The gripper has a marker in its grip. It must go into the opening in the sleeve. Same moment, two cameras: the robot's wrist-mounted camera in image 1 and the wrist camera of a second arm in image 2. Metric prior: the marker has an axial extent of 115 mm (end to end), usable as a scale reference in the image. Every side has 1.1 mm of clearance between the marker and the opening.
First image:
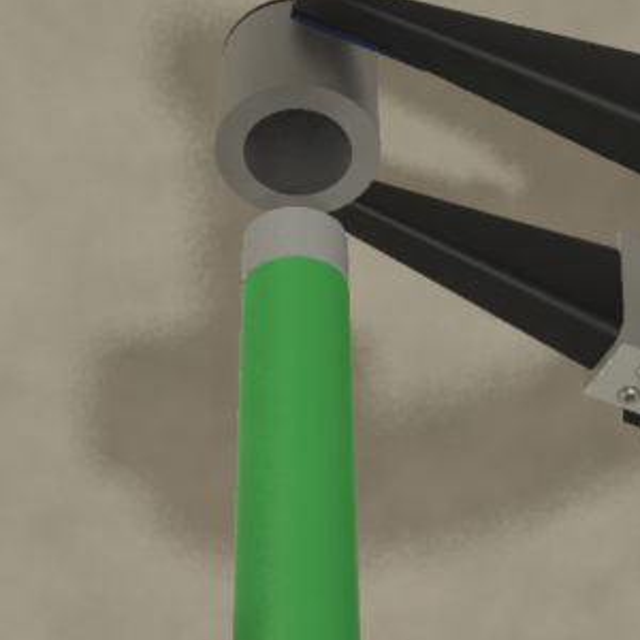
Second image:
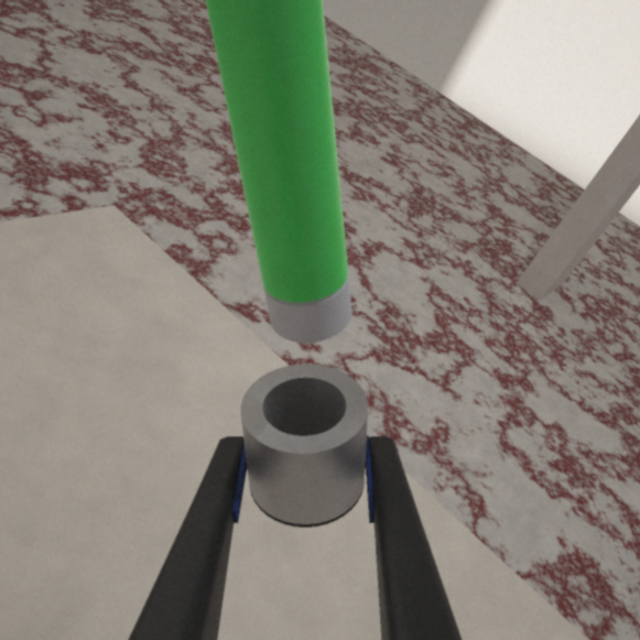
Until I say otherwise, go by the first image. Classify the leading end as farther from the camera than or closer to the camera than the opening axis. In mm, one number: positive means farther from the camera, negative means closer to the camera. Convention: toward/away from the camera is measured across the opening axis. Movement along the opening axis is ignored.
-2.3
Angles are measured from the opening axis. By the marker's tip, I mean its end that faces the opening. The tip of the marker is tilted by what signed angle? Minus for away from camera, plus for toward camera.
+6°
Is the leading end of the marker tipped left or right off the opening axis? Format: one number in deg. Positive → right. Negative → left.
-1
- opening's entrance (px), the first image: (297, 153)
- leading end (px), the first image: (295, 238)
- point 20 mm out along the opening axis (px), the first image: (296, 228)
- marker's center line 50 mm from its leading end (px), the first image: (296, 497)
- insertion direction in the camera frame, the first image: [-0.01, -0.78, 0.63]
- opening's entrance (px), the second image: (304, 405)
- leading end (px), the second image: (311, 319)
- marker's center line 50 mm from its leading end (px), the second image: (277, 86)
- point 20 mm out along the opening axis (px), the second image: (302, 339)
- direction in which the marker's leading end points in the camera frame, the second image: [0.10, 0.76, 0.64]
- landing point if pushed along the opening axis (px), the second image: (313, 402)
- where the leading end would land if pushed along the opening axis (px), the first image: (297, 143)
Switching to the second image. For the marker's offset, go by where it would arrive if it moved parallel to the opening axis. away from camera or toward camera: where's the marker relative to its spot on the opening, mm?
away from camera, 0.8 mm
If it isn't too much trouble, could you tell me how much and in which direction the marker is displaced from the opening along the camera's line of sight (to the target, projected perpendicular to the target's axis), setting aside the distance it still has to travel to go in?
0.8 mm away from the camera
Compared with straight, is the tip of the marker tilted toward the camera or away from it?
The tip is tilted 3° away from the camera.
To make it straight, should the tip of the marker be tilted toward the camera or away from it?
The tip should be tilted 3° toward the camera.
